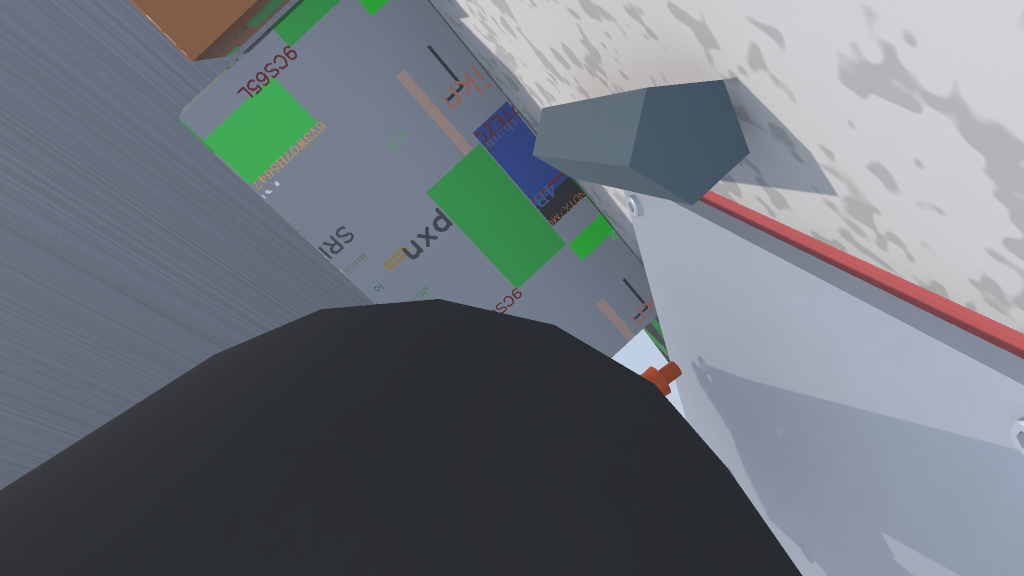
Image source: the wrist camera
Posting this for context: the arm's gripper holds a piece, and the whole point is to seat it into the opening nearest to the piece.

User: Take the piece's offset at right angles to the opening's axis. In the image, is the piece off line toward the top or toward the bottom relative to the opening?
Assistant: Toward the top
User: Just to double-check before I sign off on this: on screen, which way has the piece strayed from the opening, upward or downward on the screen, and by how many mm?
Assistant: Upward, 2 mm
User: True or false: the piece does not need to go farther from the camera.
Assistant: True
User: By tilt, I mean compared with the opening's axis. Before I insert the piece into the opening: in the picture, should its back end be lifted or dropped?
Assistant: Lifted
